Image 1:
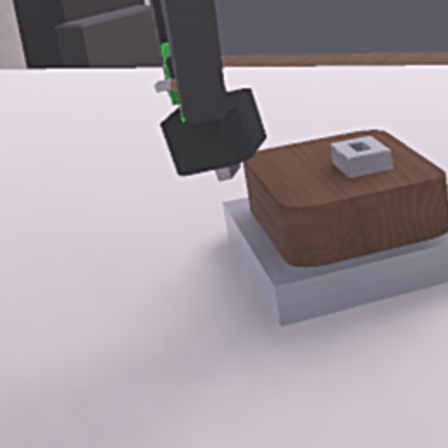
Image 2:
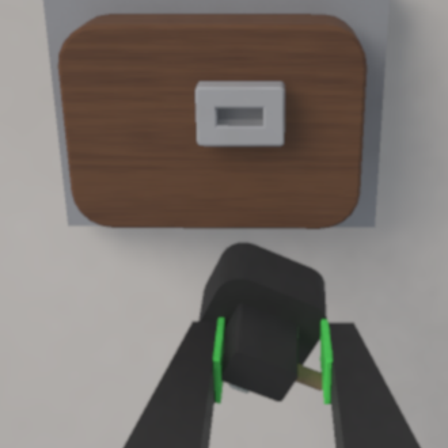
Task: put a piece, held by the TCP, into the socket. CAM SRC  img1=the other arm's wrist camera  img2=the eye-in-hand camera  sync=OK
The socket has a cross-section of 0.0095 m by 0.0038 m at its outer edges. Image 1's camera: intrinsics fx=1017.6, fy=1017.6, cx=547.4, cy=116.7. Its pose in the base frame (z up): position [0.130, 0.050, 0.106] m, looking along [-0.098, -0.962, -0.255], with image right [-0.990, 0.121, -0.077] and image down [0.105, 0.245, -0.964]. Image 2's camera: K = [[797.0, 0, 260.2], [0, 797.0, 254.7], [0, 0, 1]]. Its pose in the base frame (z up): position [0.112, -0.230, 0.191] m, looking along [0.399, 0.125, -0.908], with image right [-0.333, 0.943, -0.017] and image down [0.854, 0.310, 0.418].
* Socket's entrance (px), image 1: [359, 146]
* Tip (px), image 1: [230, 174]
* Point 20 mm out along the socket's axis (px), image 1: [350, 75]
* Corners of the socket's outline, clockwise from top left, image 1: [348, 144], [361, 141], [371, 149], [357, 151]
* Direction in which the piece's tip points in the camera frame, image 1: [0.22, 0.93, 0.30]
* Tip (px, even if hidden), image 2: [264, 275]
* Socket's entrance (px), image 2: [240, 117]
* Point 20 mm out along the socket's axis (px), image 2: [235, 146]
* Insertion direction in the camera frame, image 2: [0.02, -0.42, 0.91]
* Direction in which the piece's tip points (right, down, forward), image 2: [0.04, -0.55, 0.84]
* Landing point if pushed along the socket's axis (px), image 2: [264, 273]
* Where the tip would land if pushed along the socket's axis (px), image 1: [230, 177]
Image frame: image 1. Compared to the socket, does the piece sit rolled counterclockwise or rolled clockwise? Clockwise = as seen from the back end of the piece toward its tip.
Clockwise
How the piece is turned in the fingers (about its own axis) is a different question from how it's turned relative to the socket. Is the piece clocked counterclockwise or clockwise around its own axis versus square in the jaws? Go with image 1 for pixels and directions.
Clockwise
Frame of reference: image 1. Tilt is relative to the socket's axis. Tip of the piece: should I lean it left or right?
Left.
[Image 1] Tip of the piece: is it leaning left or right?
Right.
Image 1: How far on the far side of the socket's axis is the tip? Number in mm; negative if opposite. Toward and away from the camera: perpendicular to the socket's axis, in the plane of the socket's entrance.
-12
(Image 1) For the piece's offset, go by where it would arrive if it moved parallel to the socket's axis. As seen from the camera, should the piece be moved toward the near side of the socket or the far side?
far
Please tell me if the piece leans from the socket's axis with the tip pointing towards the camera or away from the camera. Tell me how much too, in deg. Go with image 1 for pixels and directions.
Away, 1 degree
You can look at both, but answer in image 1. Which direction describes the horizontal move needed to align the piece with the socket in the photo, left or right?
Right
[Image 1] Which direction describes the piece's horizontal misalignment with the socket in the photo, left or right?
Left
